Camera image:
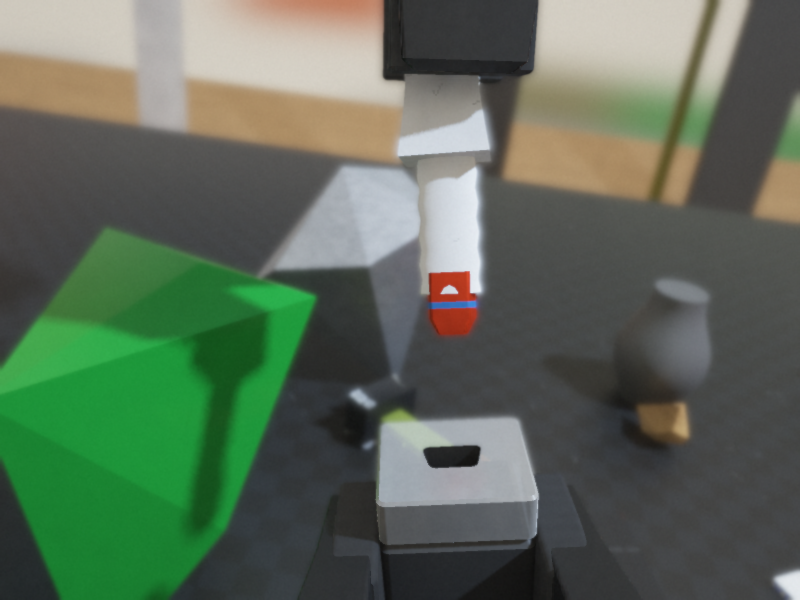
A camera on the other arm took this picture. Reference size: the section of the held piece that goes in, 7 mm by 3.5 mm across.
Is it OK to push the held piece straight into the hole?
No. Swing the held piece's back end 27° toward the viewer, pivoting on its tip. Roll it 8° anticlockwise, as seen from its back end. Move the held piece 11.2 mm toward the viewer. Then slide it straight in.
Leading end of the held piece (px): (452, 334)
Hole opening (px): (452, 456)
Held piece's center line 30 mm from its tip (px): (444, 122)
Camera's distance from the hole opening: 9.0 cm
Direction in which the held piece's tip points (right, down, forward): [0.03, 1.00, -0.01]
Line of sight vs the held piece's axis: 87°
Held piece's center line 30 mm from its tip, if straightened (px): (447, 118)
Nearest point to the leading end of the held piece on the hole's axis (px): (450, 379)
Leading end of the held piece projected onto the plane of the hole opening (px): (453, 406)
